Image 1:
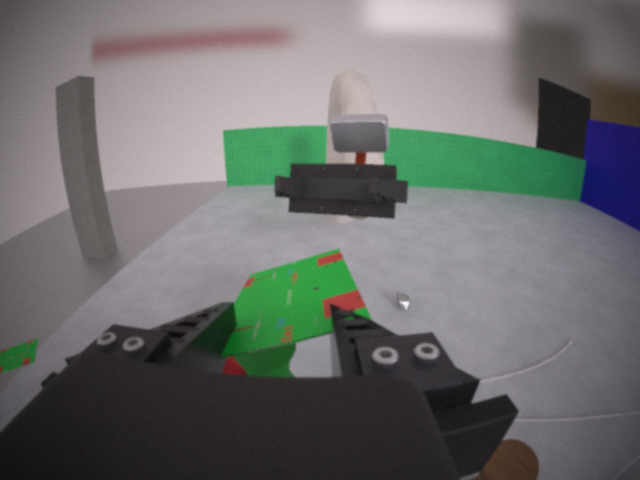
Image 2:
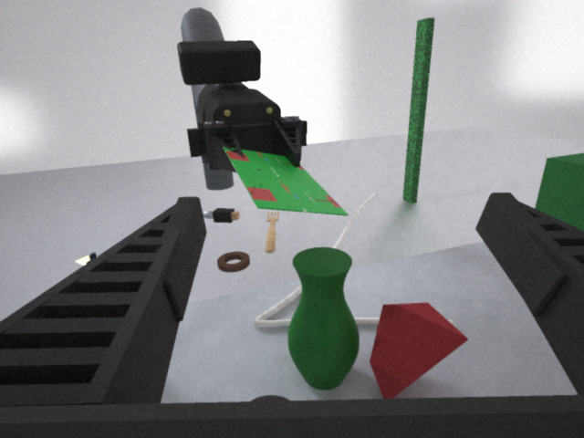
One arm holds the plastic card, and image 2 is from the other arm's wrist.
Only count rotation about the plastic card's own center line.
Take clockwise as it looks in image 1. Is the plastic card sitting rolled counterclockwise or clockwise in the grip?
Counterclockwise
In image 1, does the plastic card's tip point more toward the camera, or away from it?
Away
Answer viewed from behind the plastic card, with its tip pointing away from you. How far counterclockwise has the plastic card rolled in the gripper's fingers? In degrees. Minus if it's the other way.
+15.7
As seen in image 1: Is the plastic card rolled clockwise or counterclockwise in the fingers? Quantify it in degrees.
15.7° counterclockwise
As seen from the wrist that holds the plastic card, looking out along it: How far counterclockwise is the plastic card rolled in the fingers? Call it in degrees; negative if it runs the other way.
+15.7
